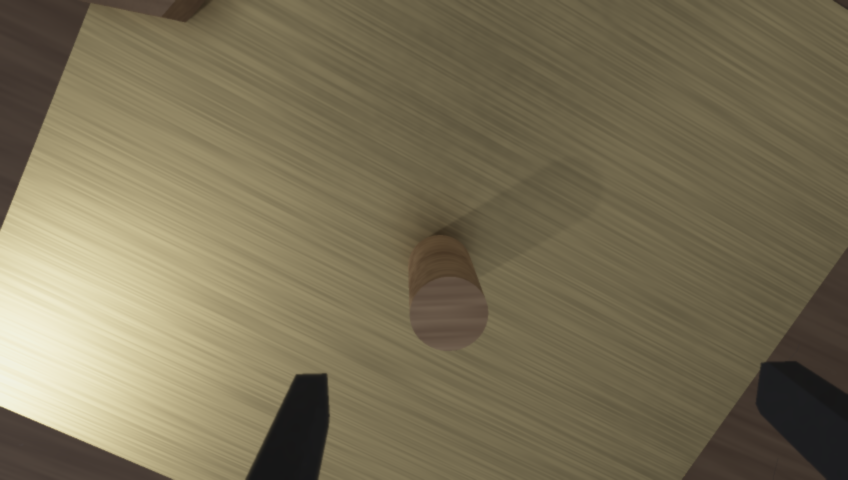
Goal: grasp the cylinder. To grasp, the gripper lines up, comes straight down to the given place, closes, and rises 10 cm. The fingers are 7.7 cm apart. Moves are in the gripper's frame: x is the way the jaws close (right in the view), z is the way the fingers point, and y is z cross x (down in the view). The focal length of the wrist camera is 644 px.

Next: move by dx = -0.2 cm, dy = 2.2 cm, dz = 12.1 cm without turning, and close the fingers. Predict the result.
It's held firmly, and lifts cleanly.

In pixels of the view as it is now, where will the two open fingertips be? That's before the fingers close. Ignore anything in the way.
(362, 290) and (570, 285)
